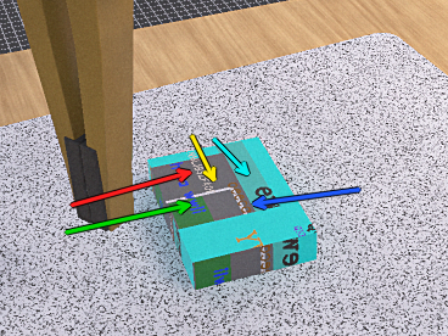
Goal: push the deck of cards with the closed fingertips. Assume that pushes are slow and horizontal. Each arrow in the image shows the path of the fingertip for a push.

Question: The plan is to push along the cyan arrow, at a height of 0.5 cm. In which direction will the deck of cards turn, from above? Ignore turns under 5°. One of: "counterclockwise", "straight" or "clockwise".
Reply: clockwise
